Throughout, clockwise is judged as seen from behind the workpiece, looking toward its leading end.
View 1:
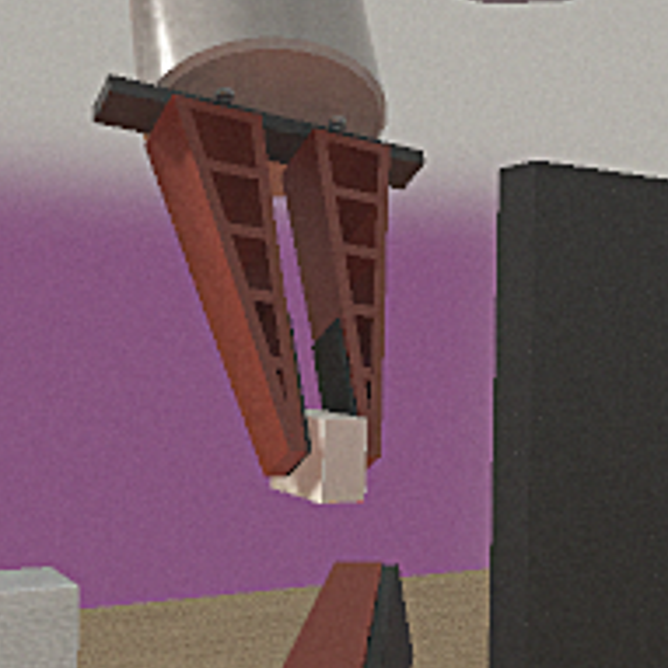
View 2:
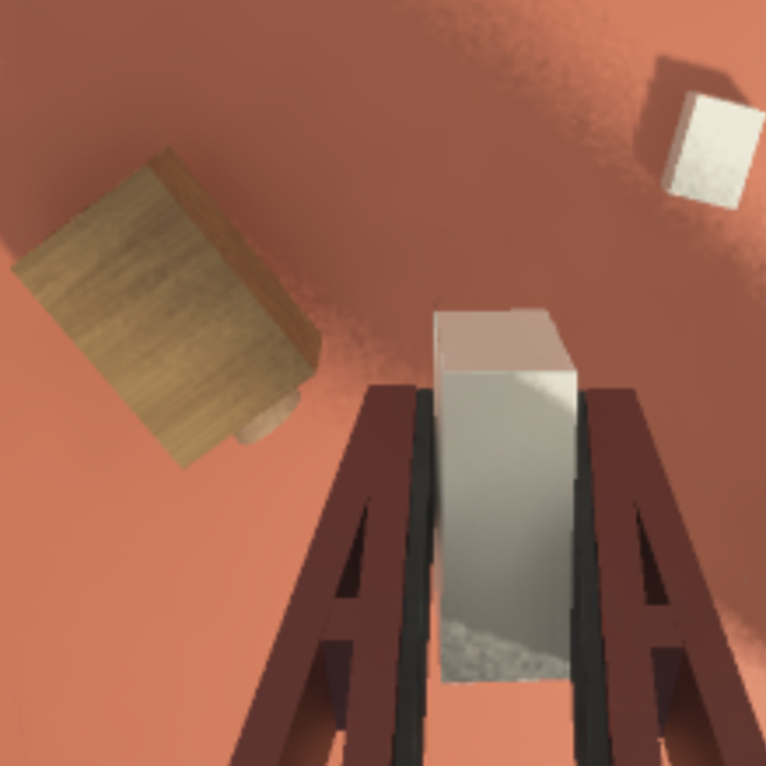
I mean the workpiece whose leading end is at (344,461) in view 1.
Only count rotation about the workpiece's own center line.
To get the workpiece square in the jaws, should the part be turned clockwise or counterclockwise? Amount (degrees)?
counterclockwise, 4.8 degrees
